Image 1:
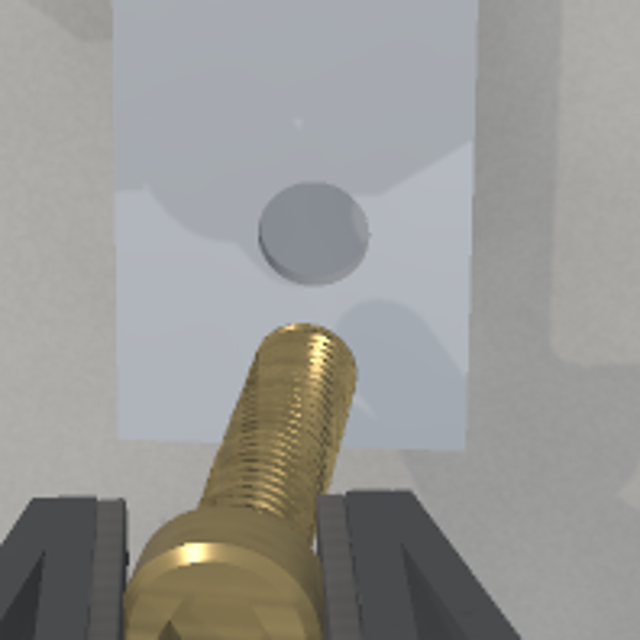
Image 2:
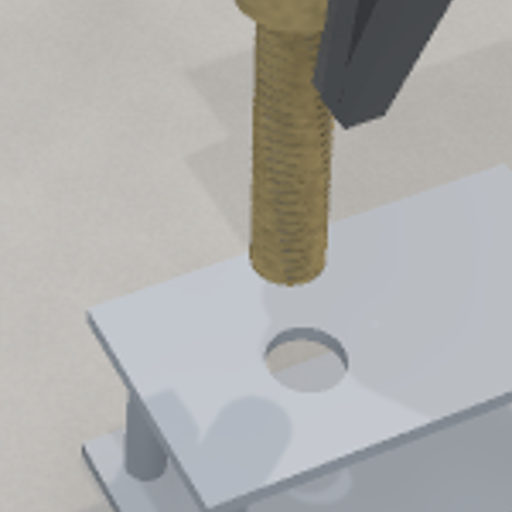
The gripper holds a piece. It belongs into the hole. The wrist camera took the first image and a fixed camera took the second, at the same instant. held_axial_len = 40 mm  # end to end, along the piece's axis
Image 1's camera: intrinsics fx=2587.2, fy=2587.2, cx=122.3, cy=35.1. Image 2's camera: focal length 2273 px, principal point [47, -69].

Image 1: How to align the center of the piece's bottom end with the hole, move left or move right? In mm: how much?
left, 0.4 mm
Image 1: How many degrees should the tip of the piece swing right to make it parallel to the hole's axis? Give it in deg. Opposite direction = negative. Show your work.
Tip at [305, 370]
30 mm back along its center line: [243, 561]
If it were straight, that would be at [287, 562]
The difference has a component of 44.0 px left
At about 15.87 px/mm, that's 44.0 / 15.87 = 2.8 mm
Its tail end leans asin(2.8 / 30) = 5° that way, so its tip points right
So: -5
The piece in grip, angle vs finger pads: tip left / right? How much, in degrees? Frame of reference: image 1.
right, 10 degrees
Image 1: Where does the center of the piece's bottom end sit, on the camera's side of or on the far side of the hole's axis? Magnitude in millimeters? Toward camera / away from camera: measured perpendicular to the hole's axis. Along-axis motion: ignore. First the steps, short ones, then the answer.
Image 1: tip at [305, 370], hole at [313, 234]
Image 2: tip at [287, 260], hole at [306, 359]
Let g be the gap along the axis, d the offset away from image 1's camera, and s the offset to the right in image 1
s ≈ 0.4 mm
In image 1 it looks 10.1 mm out along the axis: 0.35 g + 0.94 d = 10.1
In image 2 it looks 9.5 mm out along the axis: 0.64 g - 0.39 d - 0.66 s = 9.5
Solving: g = 17.8 mm, d = 4.1 mm
So: far side, 4.1 mm
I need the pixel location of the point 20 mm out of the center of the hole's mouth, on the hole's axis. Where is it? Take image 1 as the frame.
[303, 331]
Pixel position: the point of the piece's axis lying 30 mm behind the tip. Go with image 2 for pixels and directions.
[297, 29]
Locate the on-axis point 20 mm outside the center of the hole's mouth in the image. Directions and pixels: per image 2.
[323, 234]
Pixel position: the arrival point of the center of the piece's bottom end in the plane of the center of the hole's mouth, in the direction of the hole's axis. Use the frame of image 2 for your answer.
[274, 372]
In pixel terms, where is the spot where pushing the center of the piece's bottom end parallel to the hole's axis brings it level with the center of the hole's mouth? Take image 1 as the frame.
[314, 280]
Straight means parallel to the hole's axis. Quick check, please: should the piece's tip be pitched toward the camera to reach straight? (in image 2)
No
